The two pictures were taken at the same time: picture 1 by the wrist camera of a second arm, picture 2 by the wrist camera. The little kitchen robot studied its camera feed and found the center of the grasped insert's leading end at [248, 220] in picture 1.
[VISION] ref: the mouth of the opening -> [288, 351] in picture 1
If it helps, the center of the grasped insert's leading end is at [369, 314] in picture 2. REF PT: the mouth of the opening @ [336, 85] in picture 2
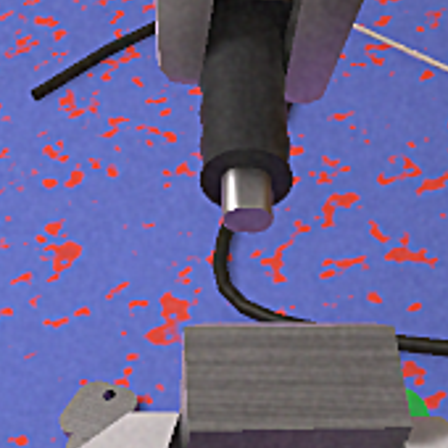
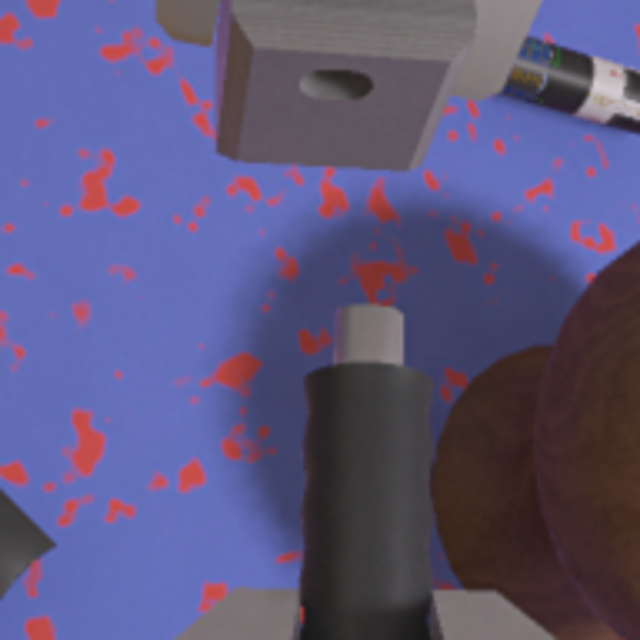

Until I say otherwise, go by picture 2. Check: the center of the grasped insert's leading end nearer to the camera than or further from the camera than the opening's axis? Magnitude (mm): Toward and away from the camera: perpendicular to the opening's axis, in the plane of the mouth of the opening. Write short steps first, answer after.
Picture 2: tip at [369, 314], opening at [336, 85]
Picture 1: tip at [248, 220], opening at [288, 351]
Let g be the gap along the axis, d the offset away from picture 2's camera, and s the offset to the right in picture 2
s ≈ 2.7 mm
In picture 2 it looks 22.8 mm out along the axis: 0.85 g + 0.52 d - 0.01 s = 22.8
In picture 1 it looks 18.9 mm out along the axis: 0.81 g - 0.55 d + 0.2 s = 18.9
Solving: g = 24.9 mm, d = 3.2 mm
Final answer: further, 3.2 mm

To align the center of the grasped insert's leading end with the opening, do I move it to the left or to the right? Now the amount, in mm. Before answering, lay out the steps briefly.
Tip at [369, 314], opening at [336, 85]
Gap along the axis ≈ 24.9 mm
Pushed straight in, it lands at [362, 100]
Its miss has a component of 24.9 px to the right
Scale that way ≈ 9.31 px/mm
Offset = 24.9 / 9.31 = 2.7 mm
Final answer: left, 2.7 mm

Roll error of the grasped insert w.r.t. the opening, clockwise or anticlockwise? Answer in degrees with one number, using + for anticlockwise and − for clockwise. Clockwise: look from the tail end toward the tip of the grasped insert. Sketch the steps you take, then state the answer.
Across its tip, its midline runs from [335, 311] to [402, 317]
Matched to the opening, that would run from [335, 311] to [402, 317]
So it's rolled about 0°
Final answer: 0

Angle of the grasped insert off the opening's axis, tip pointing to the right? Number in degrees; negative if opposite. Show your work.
Tip at [369, 314]
30 mm back along its center line: [365, 597]
If it were straight, that would be at [378, 597]
The difference has a component of 12.6 px to the left
At about 10.12 px/mm, that's 12.6 / 10.12 = 1.2 mm
Its tail end leans asin(1.2 / 30) = 2° that way, so its tip points to the right
Final answer: 2
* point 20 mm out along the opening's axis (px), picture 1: [275, 233]
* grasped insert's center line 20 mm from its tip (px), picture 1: [244, 122]
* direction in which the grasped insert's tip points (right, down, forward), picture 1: [0.05, 0.83, -0.56]
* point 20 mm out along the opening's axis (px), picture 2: [341, 259]
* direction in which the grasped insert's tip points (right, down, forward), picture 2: [0.01, -0.97, 0.25]
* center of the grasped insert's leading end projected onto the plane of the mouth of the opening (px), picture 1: [261, 364]
